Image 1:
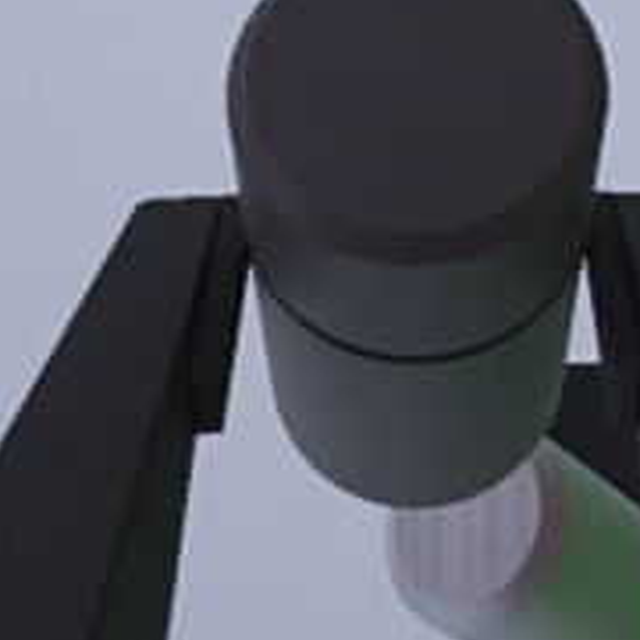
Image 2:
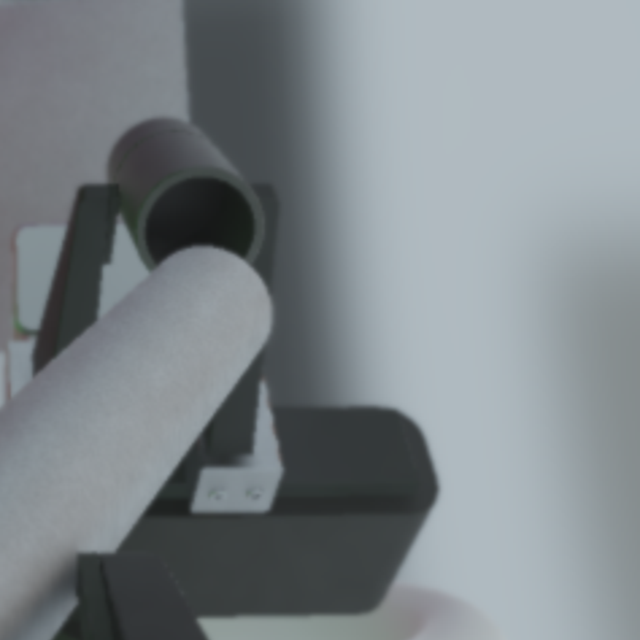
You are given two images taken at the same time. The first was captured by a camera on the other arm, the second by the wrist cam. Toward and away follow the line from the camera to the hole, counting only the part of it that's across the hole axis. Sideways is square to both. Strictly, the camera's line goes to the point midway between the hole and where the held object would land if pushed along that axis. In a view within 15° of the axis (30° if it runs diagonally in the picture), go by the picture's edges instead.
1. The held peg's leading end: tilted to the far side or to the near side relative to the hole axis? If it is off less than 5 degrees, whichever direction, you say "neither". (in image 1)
neither
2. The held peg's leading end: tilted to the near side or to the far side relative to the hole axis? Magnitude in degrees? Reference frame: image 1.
near side, 1 degree
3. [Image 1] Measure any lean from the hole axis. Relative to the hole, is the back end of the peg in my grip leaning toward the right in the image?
Yes
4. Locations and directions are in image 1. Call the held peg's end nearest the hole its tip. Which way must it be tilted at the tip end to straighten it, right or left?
right
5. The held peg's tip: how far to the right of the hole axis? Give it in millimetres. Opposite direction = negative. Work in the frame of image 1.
4
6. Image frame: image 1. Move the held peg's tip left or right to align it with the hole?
left
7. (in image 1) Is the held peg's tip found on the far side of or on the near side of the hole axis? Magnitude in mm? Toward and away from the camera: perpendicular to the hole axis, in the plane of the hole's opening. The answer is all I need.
near side, 1 mm
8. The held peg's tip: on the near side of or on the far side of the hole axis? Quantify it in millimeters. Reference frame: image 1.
near side, 1 mm
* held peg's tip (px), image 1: [466, 514]
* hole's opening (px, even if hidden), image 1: [417, 355]
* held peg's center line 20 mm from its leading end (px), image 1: [558, 572]
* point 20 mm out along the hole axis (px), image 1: [417, 451]
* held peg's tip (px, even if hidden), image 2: [211, 304]
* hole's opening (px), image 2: [200, 230]
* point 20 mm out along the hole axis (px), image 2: [225, 269]
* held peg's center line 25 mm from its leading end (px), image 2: [155, 366]
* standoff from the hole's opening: 31 mm
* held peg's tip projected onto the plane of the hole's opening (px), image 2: [174, 239]
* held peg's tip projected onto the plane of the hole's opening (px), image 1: [475, 376]
